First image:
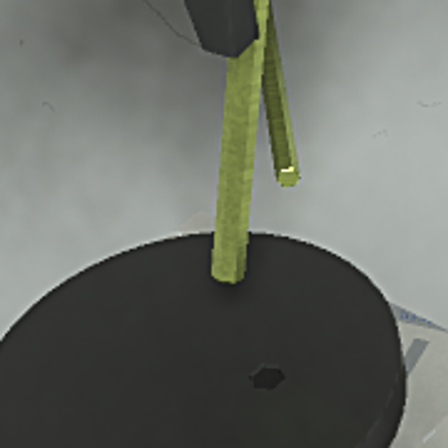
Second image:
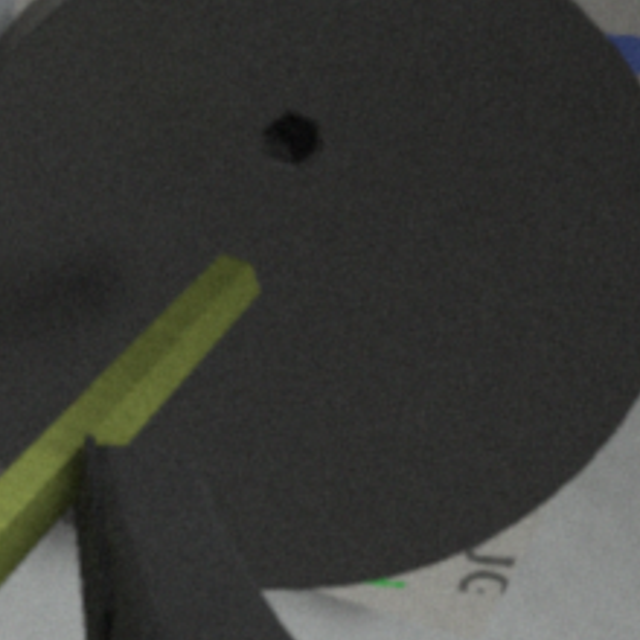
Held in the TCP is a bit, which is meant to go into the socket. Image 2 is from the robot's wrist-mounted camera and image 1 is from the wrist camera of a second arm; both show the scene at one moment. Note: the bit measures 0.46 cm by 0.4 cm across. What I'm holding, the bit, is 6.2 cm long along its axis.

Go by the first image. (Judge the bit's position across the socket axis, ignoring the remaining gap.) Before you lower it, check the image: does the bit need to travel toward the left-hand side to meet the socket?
No
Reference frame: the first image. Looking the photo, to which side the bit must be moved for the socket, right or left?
Right
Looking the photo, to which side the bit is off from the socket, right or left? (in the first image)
Left
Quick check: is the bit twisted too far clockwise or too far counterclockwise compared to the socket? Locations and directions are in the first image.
counterclockwise
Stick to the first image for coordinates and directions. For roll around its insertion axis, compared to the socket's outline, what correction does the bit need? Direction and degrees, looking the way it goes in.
Clockwise 12°
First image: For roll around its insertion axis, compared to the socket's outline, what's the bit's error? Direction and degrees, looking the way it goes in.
Counterclockwise 12°
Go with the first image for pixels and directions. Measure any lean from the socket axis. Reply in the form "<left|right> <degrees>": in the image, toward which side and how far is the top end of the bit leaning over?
right 19
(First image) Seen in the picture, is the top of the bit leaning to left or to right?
right
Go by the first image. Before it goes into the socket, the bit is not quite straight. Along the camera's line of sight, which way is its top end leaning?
Away from the camera
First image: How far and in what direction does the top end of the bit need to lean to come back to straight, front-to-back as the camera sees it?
16° toward the camera
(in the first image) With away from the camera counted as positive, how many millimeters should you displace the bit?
-8.5 mm
